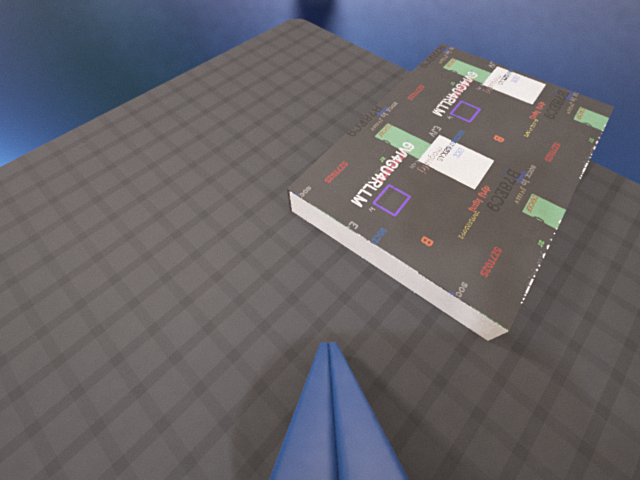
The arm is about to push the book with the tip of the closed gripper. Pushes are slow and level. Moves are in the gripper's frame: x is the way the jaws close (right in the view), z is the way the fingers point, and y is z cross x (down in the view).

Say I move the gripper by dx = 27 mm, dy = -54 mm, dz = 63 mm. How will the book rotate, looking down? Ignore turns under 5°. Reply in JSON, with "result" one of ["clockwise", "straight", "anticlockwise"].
{"result": "clockwise"}
